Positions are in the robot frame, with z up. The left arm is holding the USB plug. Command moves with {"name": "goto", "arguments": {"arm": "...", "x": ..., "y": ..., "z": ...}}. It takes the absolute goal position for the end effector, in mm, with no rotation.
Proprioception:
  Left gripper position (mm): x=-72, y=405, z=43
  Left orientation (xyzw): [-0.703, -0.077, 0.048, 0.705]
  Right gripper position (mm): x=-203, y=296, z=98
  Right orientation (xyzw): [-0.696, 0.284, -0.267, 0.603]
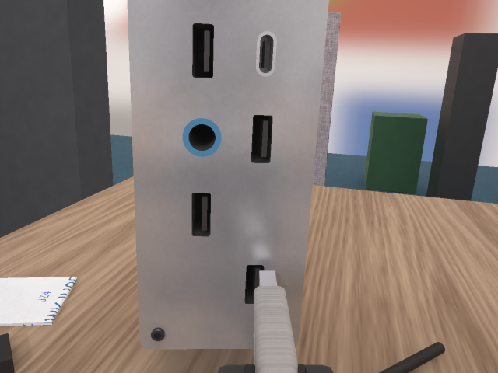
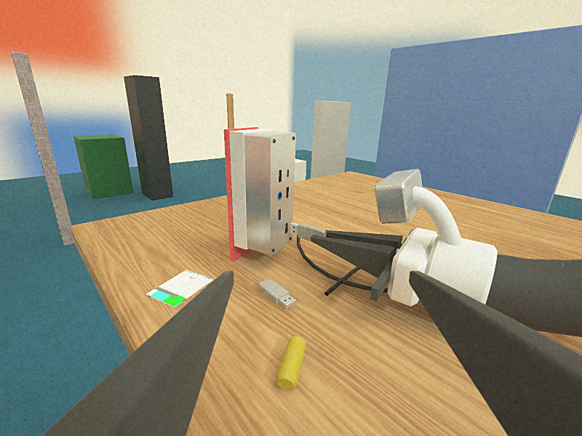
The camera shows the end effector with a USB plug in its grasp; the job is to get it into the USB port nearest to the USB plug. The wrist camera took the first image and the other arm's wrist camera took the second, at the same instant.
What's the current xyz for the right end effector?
x=-203, y=296, z=98
